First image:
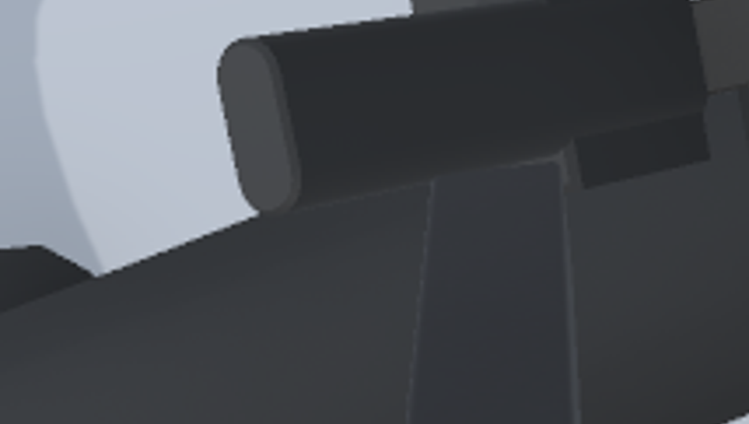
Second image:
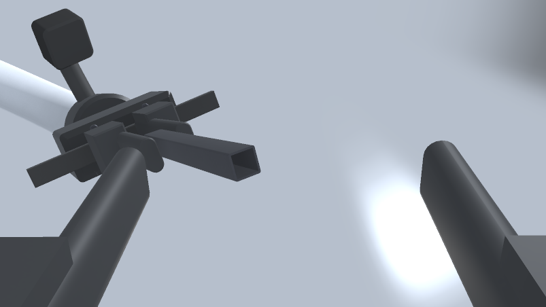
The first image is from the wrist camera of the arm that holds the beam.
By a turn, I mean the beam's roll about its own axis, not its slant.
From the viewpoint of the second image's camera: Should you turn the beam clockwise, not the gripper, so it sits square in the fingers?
no
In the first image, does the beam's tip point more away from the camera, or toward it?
away
